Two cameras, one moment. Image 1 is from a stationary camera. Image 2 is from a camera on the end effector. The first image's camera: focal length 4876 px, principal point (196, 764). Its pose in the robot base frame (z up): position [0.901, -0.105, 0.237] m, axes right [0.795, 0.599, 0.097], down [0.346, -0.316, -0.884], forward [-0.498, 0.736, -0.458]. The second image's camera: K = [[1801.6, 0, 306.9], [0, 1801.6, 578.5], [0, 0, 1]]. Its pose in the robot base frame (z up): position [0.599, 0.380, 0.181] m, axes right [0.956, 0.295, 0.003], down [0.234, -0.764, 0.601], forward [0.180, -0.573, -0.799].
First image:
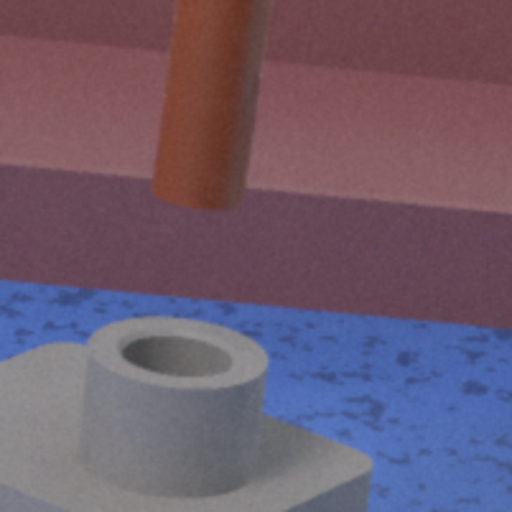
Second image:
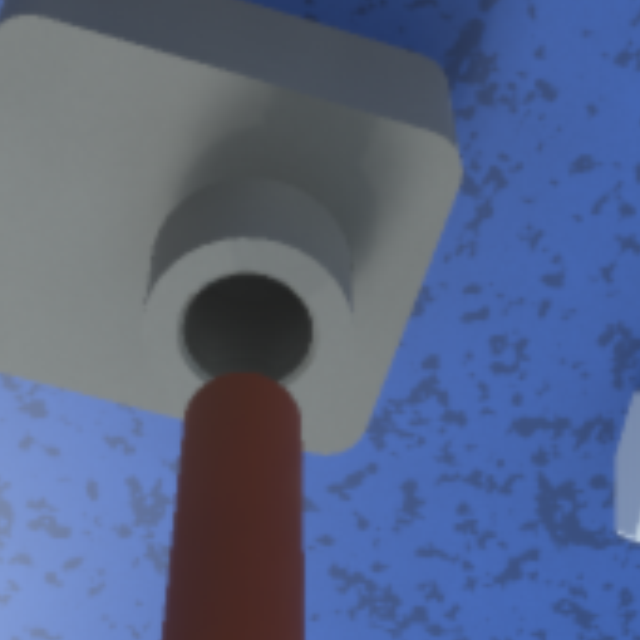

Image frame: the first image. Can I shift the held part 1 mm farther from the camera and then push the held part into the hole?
Not yet. That move goes the wrong way. Swing the held part's tail end 4° closer to the camera, pivoting on its tip. Shift the held part 1 mm closer to the camera. Then guide it straight in.
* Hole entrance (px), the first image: (178, 352)
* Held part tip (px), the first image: (197, 195)
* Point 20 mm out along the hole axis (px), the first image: (196, 180)
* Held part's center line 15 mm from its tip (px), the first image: (216, 60)
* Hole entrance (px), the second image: (247, 334)
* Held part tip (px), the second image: (242, 425)
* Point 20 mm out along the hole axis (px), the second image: (242, 450)
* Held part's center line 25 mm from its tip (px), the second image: (235, 584)
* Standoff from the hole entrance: 18 mm
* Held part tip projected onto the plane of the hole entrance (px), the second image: (247, 323)
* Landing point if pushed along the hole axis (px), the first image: (181, 348)
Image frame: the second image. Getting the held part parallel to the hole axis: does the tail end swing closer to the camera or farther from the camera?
Farther
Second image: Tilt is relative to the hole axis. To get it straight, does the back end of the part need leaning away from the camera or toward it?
Away from the camera
